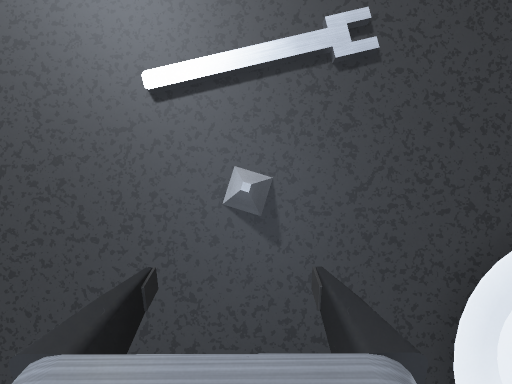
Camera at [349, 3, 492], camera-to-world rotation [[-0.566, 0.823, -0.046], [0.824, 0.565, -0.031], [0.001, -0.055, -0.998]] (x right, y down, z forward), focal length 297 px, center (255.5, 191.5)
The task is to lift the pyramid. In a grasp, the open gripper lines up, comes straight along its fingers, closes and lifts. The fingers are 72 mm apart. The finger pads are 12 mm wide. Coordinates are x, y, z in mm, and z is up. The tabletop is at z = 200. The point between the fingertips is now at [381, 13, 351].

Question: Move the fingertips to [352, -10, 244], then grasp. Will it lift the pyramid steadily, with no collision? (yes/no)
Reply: no

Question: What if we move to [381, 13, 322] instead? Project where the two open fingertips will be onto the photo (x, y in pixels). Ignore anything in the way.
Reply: [174, 265] and [302, 265]

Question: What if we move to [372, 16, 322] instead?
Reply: [187, 255] and [315, 254]

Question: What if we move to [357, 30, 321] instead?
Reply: [223, 247] and [349, 246]
